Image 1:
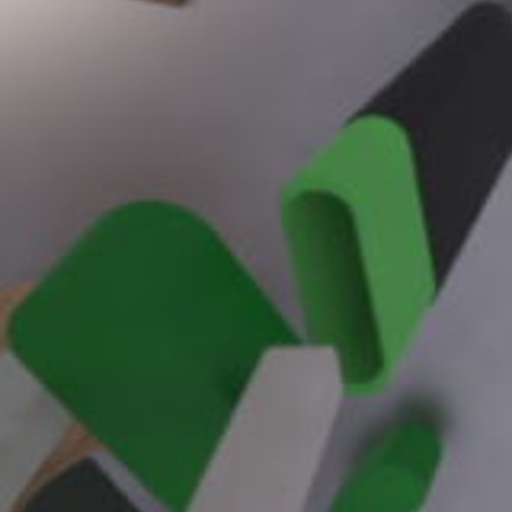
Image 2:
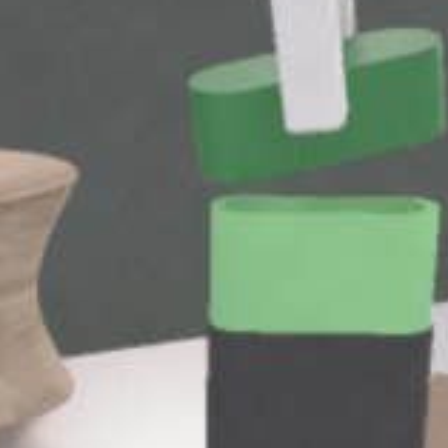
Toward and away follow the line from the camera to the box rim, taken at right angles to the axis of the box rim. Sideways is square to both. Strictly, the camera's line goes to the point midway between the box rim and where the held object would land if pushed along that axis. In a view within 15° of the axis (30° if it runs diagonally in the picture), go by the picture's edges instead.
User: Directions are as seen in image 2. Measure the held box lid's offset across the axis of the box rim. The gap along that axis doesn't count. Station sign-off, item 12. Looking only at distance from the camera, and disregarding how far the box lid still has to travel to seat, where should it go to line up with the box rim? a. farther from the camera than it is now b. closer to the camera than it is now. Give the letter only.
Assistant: b
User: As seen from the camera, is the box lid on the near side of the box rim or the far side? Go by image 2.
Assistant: far
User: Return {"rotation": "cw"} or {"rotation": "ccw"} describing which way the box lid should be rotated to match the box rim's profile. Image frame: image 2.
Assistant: {"rotation": "cw"}
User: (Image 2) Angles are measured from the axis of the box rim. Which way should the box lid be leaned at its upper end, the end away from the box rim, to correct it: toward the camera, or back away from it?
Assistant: Back away from it
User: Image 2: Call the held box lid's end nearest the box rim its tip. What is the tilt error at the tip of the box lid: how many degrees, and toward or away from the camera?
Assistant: 7.4° away from the camera
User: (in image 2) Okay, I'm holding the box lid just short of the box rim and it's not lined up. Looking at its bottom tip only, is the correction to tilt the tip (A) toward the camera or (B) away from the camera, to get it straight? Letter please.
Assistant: A
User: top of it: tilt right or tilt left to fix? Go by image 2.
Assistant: right
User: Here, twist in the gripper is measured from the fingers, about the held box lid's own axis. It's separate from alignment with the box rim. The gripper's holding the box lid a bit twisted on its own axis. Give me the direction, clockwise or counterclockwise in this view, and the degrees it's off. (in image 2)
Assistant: Counterclockwise, 24.1°
